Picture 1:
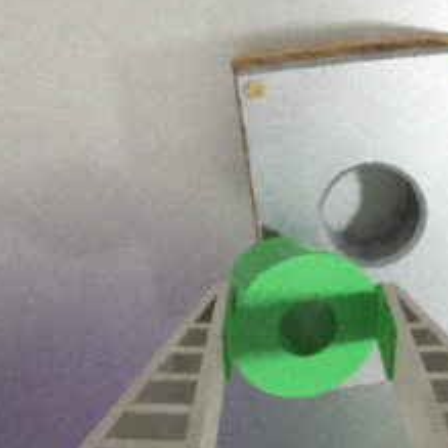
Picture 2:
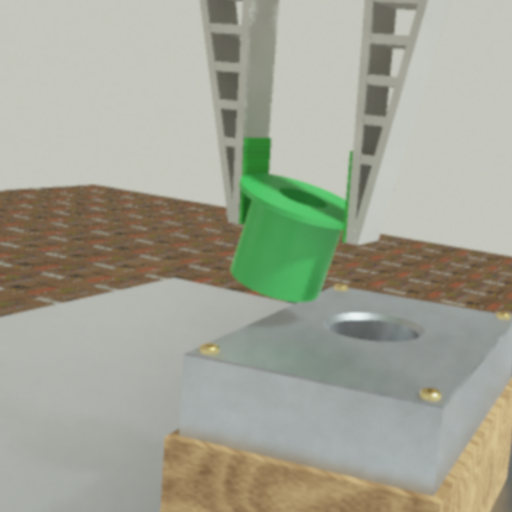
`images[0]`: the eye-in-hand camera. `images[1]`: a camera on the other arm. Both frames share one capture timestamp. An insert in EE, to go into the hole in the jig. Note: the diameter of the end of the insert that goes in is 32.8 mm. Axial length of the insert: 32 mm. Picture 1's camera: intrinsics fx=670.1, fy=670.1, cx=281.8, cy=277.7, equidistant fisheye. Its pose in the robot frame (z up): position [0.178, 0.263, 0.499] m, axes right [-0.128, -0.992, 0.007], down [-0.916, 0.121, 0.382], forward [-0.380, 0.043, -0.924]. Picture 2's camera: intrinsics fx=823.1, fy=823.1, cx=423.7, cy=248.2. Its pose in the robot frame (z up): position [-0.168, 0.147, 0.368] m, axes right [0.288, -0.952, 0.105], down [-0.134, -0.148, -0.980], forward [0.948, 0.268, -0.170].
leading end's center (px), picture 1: [277, 285]
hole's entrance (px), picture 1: [372, 216]
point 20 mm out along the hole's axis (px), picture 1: [381, 235]
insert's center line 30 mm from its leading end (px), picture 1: [305, 325]
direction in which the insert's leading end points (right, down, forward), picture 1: [-0.27, -0.37, 0.89]
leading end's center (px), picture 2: [275, 280]
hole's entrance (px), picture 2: [374, 326]
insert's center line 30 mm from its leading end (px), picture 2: [301, 203]
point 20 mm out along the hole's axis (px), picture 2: [379, 273]
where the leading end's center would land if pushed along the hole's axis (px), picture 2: [272, 319]
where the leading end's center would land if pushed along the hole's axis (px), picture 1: [277, 268]
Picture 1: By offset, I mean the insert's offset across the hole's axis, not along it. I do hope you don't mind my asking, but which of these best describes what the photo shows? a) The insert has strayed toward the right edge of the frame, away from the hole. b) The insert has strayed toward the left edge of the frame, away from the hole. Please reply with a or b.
b
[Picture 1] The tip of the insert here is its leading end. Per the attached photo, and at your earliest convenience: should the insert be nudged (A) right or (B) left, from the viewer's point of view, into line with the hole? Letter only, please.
A
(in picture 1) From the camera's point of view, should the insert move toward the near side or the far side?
Toward the near side.
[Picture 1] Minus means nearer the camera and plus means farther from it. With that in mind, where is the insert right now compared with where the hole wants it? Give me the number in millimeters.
+11.7 mm
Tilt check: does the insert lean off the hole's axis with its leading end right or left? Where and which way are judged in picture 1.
left
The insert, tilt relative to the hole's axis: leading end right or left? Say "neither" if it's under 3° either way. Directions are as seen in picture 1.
left
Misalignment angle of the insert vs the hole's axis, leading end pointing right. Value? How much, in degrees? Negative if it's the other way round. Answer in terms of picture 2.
-13
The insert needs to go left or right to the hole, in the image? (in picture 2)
Right
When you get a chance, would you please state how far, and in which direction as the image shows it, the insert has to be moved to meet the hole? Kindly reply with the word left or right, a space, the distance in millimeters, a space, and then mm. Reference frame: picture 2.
right 36.8 mm
